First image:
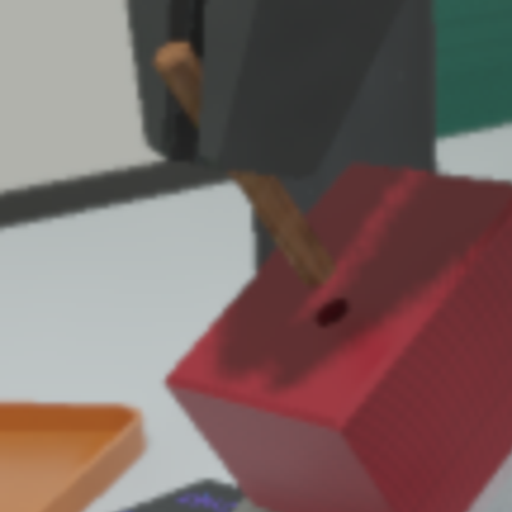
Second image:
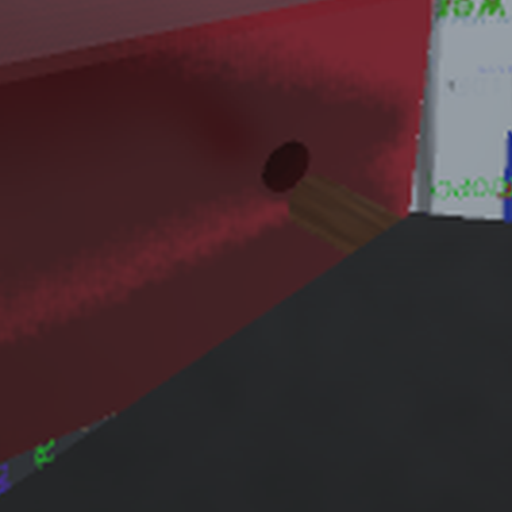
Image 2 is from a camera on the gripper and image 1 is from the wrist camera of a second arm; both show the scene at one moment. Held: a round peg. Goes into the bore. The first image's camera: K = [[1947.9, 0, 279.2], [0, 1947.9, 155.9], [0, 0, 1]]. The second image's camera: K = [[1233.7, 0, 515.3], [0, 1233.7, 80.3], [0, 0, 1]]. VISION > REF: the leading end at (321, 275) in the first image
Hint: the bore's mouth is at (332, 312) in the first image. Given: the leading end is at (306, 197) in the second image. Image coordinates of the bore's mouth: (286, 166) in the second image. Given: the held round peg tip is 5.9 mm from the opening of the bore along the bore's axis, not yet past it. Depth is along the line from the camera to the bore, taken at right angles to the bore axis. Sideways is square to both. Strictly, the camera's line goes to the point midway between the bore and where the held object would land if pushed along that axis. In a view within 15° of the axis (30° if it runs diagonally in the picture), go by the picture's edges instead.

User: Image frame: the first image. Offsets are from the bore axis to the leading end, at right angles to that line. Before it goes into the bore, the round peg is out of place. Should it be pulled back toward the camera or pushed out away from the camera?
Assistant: Pulled back

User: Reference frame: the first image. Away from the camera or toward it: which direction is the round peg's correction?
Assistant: Toward the camera.

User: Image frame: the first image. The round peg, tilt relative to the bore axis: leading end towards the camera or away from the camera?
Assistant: away

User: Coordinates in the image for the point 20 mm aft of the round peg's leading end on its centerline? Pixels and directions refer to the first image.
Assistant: (257, 182)

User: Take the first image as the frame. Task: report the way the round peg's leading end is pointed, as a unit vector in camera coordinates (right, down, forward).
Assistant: [0.46, 0.69, 0.56]

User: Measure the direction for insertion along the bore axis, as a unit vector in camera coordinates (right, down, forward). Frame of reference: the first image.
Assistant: [0.48, 0.74, 0.48]

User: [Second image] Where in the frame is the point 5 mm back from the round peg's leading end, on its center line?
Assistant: (340, 216)

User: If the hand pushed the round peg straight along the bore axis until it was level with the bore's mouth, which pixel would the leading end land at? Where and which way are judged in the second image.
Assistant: (271, 172)

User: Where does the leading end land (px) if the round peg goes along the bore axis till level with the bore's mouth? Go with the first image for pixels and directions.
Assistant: (339, 303)

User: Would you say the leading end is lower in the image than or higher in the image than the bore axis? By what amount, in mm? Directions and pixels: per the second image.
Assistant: 1 mm lower

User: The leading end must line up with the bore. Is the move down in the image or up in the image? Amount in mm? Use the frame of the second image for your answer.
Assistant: 1 mm up
